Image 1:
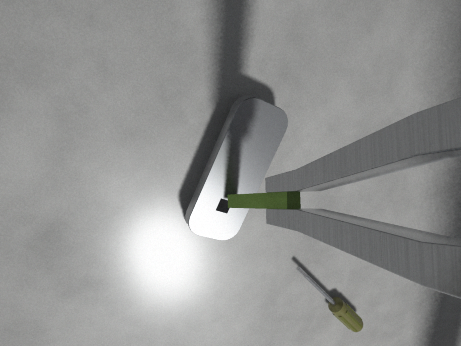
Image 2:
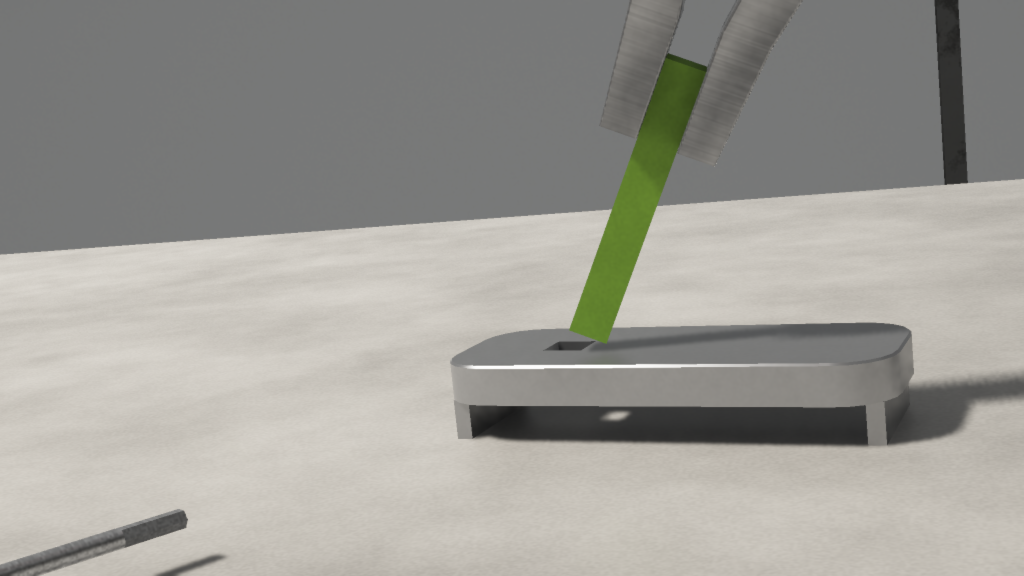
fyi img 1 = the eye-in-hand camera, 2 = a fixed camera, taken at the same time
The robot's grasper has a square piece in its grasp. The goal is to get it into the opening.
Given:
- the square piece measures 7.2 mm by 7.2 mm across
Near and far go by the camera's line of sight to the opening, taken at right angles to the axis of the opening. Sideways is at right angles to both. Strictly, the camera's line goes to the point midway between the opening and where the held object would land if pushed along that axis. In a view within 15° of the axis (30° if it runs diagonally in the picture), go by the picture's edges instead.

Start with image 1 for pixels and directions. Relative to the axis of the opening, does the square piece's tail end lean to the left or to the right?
Right
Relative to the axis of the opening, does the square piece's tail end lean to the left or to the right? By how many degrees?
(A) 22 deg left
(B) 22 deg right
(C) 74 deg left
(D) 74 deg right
B
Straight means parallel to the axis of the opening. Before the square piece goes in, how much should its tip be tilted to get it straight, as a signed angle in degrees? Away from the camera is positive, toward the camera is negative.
-14°
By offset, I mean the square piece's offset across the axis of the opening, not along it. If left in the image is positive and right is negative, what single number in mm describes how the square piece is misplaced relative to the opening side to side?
-5.7 mm
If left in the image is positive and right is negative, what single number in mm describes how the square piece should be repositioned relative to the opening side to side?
+5.7 mm
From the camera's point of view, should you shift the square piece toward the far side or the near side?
The far side
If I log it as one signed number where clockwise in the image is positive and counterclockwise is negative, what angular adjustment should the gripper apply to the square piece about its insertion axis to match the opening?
15°
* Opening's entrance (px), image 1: (224, 206)
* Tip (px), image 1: (233, 201)
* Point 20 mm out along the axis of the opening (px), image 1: (237, 222)
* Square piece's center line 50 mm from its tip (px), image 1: (291, 200)
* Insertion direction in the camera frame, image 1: [-0.35, -0.35, 0.87]
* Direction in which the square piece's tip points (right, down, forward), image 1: [-0.48, 0.08, 0.87]
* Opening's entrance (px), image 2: (569, 345)
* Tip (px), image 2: (589, 331)
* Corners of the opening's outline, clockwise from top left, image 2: (542, 350), (558, 341), (595, 341), (581, 350)
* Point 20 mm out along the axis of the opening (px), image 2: (559, 239)
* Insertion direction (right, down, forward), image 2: [0.10, 0.98, 0.15]
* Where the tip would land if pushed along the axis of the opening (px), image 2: (591, 348)
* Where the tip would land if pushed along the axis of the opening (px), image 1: (231, 198)
